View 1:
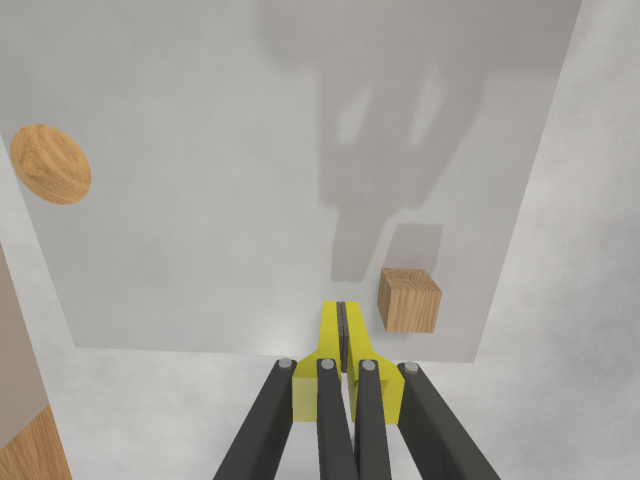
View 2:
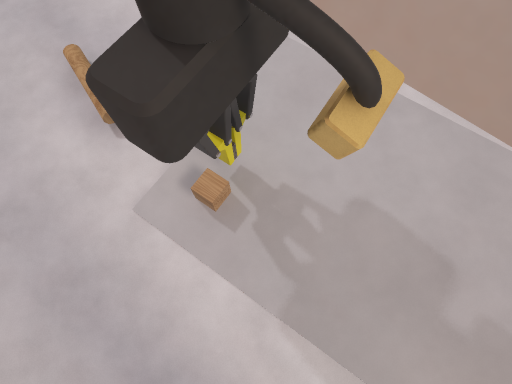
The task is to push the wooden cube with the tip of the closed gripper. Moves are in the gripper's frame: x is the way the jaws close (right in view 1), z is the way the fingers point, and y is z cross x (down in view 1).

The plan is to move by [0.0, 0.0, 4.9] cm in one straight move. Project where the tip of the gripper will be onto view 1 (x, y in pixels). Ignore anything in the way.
[336, 275]

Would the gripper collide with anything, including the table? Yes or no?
Yes
